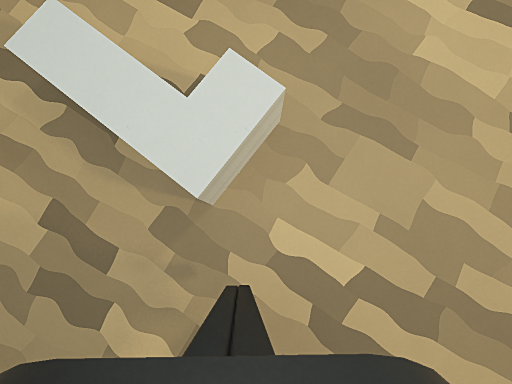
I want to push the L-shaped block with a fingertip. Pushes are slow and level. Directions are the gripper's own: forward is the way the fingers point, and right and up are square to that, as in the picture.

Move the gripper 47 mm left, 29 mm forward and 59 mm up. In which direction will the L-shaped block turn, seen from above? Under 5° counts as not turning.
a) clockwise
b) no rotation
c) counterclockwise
b
